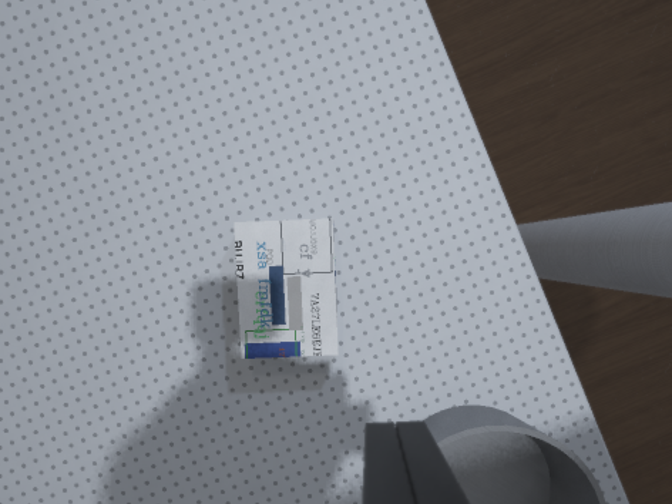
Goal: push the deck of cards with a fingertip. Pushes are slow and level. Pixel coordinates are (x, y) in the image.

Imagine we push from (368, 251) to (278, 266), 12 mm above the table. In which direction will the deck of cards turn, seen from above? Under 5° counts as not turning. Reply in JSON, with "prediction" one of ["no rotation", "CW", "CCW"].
{"prediction": "CCW"}
